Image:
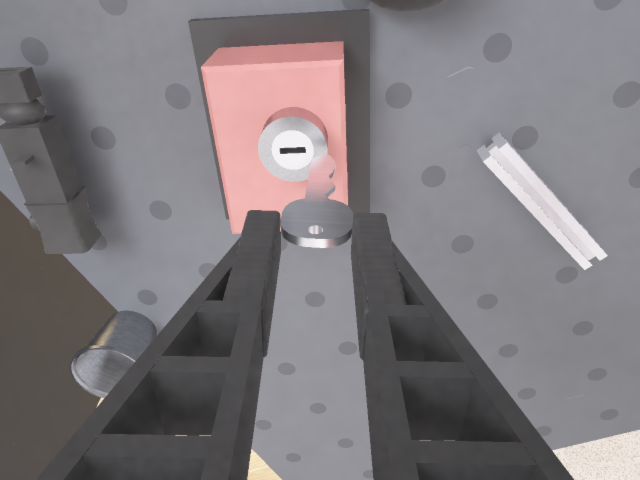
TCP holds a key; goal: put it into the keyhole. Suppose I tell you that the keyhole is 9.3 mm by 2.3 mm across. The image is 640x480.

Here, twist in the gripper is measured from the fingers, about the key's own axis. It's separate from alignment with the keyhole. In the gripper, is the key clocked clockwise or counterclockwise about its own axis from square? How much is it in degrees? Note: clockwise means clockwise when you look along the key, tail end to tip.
0 degrees
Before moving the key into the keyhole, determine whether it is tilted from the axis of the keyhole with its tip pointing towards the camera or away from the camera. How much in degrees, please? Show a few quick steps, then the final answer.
If it were straight, the key would be seen about 24° from end-on
It's seen about 27° from end-on
Its tail end leans 27 - 24 = 3° away from the camera, so its tip points towards the camera
Final answer: 3 degrees towards
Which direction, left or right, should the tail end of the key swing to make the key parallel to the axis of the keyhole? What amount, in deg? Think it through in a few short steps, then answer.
Tip at (325, 157)
30 mm back along its center line: (319, 205)
If it were straight, that would be at (322, 200)
The difference has a component of 2.5 px left
At about 3.47 px/mm, that's 2.5 / 3.47 = 0.7 mm
Its tail end leans asin(0.7 / 30) = 1° that way, so its tip points right
Final answer: 1 degree right
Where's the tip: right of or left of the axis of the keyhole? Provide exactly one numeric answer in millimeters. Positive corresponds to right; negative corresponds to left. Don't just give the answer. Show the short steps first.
Tip at (325, 157), keyhole at (292, 150)
Gap along the axis ≈ 6.4 mm
Pushed straight in, it lands at (325, 149)
Its miss has a component of 32.9 px right
Scale that way ≈ 2.86 px/mm
Offset = 32.9 / 2.86 = 11.5 mm
Final answer: 11.5
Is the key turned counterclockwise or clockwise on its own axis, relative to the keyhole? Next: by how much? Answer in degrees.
5 degrees clockwise
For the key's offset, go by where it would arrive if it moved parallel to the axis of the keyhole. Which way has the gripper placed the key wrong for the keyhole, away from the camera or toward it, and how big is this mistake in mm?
Toward the camera, 2.0 mm.
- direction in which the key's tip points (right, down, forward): [0.07, -0.60, 0.80]
